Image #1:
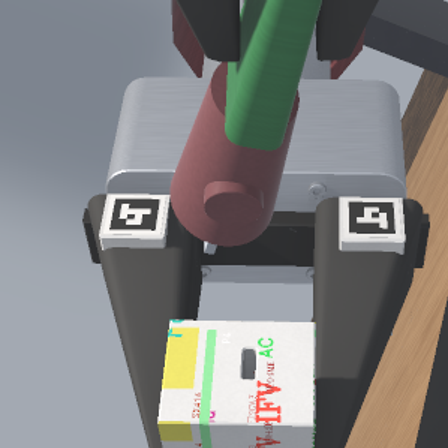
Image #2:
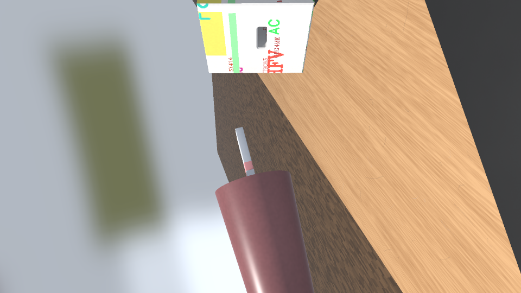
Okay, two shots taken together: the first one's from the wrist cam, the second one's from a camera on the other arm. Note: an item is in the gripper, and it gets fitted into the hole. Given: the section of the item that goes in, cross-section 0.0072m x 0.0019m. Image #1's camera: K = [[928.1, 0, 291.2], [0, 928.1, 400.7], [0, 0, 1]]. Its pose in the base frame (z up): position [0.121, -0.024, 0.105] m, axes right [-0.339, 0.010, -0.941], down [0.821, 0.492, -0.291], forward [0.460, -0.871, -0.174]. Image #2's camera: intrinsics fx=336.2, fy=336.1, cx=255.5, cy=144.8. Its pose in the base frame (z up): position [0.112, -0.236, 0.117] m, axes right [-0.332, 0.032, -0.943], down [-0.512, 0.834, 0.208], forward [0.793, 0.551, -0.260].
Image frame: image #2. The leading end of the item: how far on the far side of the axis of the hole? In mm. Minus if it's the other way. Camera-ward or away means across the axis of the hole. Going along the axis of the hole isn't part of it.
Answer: -2
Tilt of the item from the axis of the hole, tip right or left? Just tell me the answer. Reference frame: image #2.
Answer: Left
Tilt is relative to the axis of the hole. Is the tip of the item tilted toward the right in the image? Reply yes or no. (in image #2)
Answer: no
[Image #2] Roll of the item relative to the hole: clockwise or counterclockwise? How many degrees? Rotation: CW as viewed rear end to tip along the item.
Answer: Counterclockwise, 2 deg
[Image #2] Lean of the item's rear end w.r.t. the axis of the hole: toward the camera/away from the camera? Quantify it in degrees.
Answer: Away, 12 deg
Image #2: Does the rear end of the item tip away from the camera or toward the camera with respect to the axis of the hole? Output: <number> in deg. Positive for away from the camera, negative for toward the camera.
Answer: 12
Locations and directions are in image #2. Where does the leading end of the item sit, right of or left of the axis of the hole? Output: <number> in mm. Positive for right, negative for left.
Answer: -6
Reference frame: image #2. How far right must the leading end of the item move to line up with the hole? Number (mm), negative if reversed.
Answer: 6
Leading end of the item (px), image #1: (209, 237)
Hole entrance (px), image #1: (249, 363)
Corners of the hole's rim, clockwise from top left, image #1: (243, 348), (256, 348), (255, 378), (241, 378)
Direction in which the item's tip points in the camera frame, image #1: [-0.24, 0.37, 0.90]
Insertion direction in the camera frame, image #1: [0.00, 0.57, 0.82]
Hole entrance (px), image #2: (262, 38)
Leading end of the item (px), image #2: (239, 132)
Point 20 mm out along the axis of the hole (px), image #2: (263, 88)
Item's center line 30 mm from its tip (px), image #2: (271, 254)
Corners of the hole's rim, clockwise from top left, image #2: (257, 27), (267, 27), (266, 48), (257, 48)
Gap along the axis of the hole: 36 mm
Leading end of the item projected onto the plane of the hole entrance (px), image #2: (242, 33)
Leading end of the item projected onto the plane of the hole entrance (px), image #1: (221, 355)
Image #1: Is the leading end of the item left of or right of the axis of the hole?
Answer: Left
